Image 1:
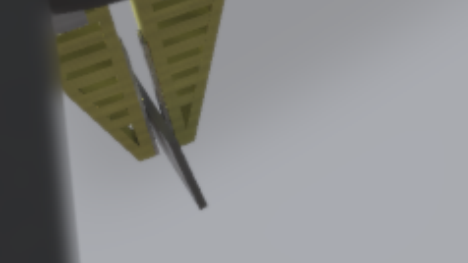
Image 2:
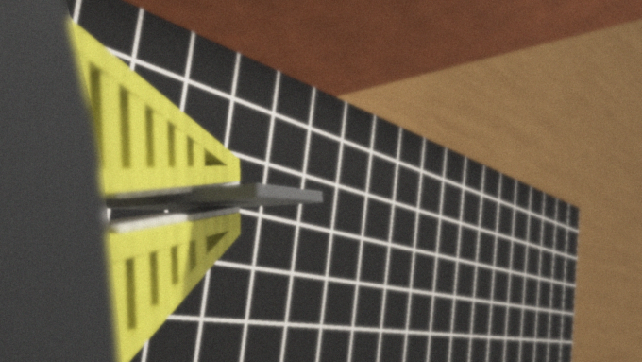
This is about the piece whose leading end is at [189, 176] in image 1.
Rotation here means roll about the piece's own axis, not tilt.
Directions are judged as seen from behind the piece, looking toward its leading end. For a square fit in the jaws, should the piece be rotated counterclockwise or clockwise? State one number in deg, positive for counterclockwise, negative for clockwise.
6
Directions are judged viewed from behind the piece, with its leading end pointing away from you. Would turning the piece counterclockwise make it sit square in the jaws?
Yes
